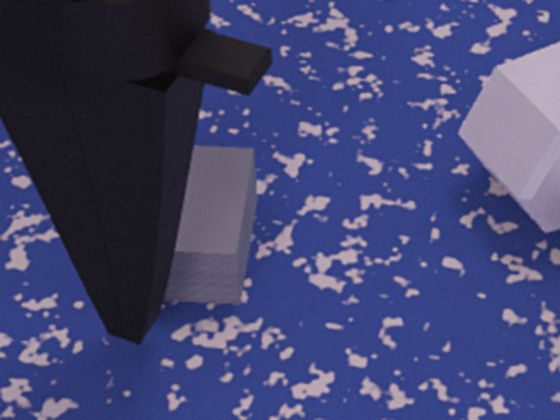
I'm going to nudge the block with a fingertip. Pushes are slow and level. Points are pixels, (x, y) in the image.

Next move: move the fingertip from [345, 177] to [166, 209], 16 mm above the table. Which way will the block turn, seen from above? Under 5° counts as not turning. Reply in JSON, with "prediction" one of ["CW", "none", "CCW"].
{"prediction": "CCW"}
